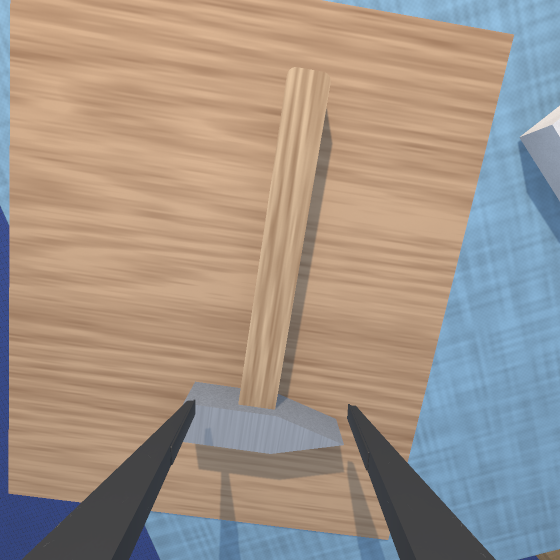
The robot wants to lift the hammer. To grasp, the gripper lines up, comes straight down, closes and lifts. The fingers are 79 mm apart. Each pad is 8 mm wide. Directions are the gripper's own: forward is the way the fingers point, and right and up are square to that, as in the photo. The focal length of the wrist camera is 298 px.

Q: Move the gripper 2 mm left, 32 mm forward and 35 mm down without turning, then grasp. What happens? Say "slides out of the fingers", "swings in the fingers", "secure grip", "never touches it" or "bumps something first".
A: bumps something first

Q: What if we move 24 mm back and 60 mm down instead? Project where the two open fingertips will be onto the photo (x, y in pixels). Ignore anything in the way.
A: (183, 551) and (349, 555)

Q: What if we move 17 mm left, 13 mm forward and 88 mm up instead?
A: (168, 233) and (322, 239)
